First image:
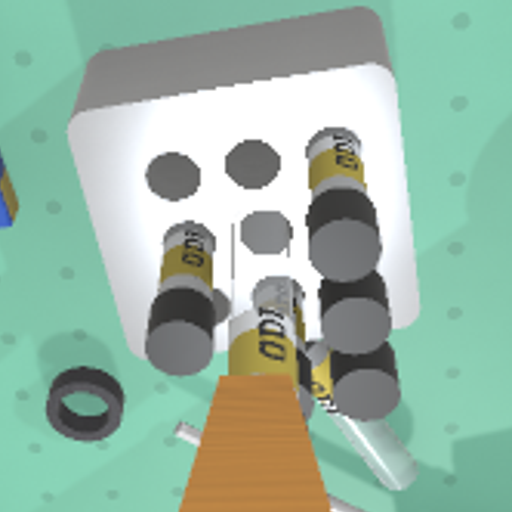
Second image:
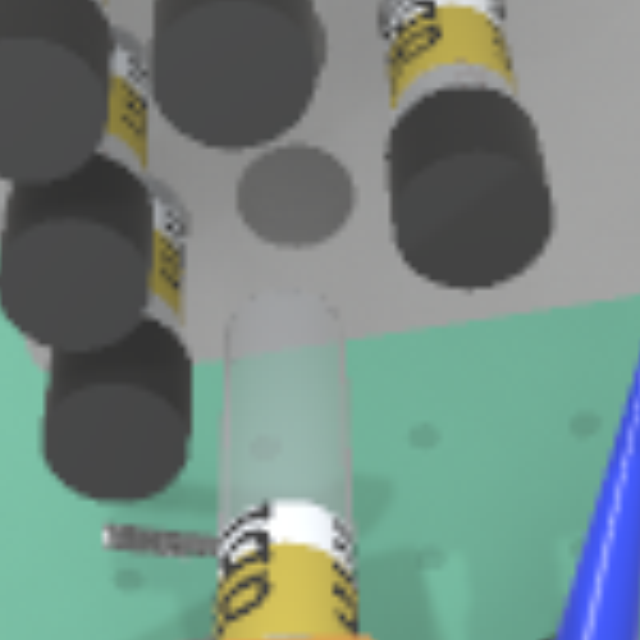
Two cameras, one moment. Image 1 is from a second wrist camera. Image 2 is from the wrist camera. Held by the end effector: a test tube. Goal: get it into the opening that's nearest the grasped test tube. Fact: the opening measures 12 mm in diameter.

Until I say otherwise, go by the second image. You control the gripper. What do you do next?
Move the test tube 1 mm right. Then slide it straight in.
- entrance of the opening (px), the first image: (252, 164)
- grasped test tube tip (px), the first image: (259, 226)
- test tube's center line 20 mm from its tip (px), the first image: (260, 288)
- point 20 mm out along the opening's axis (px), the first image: (252, 214)
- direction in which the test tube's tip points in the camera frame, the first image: [0.04, -0.58, 0.81]
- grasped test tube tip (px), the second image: (285, 333)
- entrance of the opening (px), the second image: (295, 197)
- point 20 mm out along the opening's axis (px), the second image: (299, 306)
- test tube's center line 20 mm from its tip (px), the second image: (285, 461)
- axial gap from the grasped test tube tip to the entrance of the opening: 24 mm
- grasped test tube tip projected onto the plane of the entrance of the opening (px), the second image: (280, 197)
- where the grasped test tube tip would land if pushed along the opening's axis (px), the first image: (259, 164)
